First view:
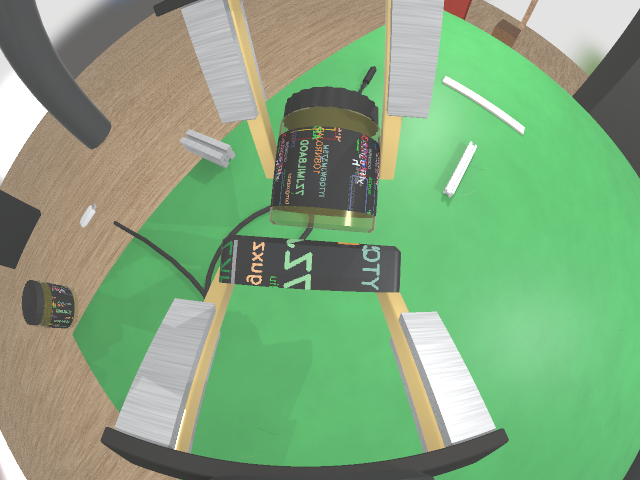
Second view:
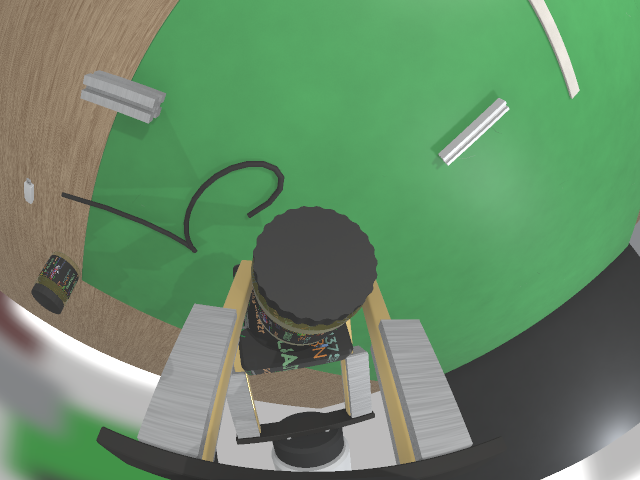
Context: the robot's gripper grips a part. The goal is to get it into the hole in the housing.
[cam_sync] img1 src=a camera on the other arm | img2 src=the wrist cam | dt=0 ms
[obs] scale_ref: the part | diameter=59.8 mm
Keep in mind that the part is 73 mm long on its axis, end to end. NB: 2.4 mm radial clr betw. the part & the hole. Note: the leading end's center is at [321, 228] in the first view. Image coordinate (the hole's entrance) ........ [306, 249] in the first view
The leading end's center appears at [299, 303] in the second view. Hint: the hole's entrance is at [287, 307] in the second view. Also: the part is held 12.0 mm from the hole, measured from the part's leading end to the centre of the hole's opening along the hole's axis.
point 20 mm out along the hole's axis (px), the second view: [288, 295]
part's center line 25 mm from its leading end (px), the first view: [325, 185]
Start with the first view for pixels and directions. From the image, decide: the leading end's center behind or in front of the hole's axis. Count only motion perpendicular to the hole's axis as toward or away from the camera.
in front
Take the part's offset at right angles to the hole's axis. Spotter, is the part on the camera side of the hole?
Yes
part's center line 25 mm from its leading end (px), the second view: [303, 292]
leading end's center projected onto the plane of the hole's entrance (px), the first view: [320, 249]
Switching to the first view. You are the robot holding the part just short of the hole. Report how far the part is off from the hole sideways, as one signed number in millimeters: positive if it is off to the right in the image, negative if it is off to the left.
+7.8 mm
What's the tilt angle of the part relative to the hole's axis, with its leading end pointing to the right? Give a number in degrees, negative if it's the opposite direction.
-1.5
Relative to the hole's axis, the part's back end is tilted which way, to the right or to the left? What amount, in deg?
1.5 degrees right
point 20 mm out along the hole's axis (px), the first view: [309, 215]
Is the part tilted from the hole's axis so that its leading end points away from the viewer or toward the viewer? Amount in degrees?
9.8 degrees away
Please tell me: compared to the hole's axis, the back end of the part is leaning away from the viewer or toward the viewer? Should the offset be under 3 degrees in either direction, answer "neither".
toward
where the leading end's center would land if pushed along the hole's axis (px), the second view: [298, 310]
